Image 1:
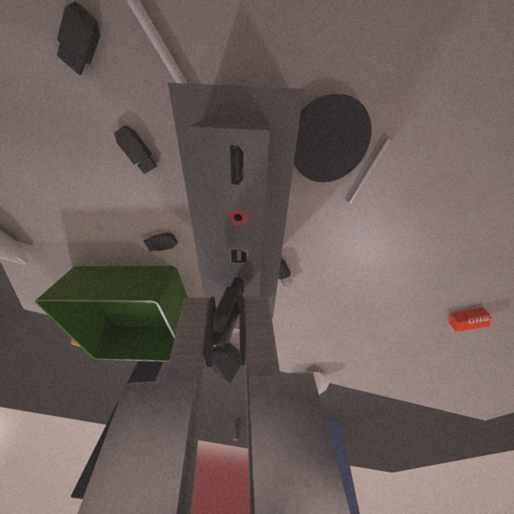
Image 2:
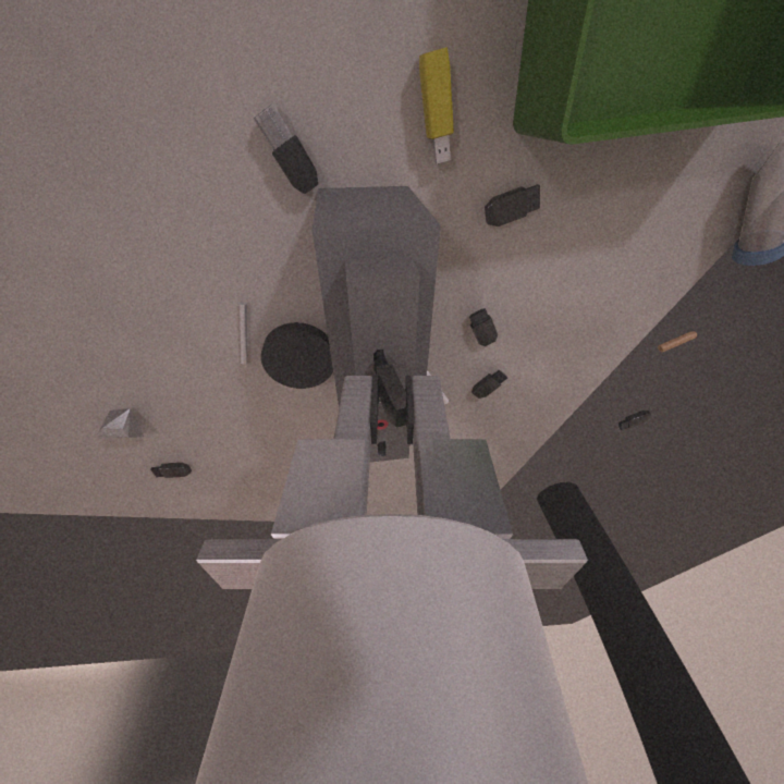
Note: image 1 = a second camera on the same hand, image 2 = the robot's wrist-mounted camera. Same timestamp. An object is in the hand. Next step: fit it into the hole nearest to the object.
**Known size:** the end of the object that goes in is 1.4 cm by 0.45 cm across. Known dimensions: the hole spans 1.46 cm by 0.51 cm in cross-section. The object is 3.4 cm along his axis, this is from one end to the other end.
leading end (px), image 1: [238, 286]
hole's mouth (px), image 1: [239, 286]
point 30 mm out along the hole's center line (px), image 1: [231, 332]
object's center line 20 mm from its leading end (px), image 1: [227, 314]
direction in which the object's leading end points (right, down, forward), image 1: [0.22, -0.57, 0.79]
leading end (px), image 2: [379, 367]
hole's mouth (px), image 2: [379, 362]
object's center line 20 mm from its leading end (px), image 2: [391, 394]
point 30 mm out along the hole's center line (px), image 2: [386, 405]
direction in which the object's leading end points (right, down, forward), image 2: [-0.29, -0.66, 0.69]
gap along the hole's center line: 1.6 mm
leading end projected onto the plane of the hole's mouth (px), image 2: [379, 365]
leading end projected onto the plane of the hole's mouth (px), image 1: [239, 284]

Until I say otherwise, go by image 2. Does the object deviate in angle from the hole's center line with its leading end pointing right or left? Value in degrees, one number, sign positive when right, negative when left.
-9.0

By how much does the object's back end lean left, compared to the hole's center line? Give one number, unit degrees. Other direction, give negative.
-9.0

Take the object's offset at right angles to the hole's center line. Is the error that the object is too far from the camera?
Yes

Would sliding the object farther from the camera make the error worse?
Yes

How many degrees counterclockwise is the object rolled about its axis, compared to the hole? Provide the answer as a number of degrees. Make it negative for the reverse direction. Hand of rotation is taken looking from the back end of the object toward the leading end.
0.0

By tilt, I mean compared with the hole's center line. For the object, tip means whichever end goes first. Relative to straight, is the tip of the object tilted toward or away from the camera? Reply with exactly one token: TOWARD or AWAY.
TOWARD

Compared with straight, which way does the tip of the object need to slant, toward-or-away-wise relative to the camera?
Away from the camera

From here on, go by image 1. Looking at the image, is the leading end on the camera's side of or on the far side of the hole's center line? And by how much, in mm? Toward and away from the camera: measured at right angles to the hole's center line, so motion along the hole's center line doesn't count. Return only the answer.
camera's side, 1.8 mm

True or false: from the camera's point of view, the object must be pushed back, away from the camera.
True
